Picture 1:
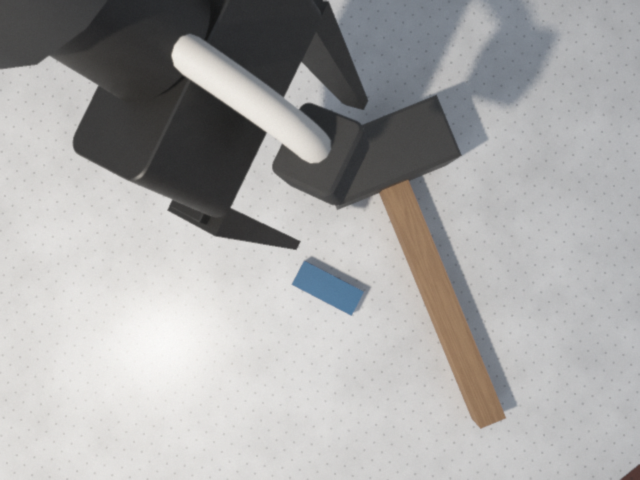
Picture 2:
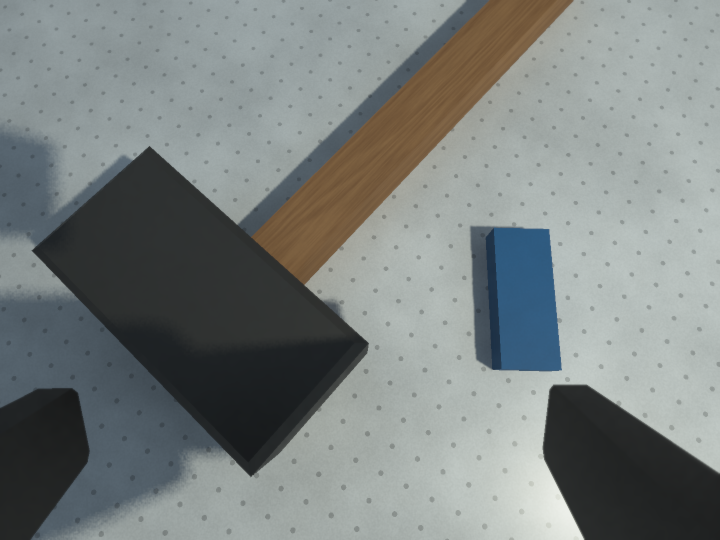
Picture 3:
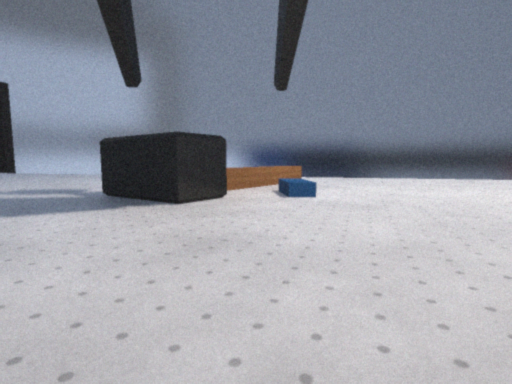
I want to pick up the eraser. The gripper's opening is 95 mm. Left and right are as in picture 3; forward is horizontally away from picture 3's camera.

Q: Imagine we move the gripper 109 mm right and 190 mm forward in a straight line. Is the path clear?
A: Yes
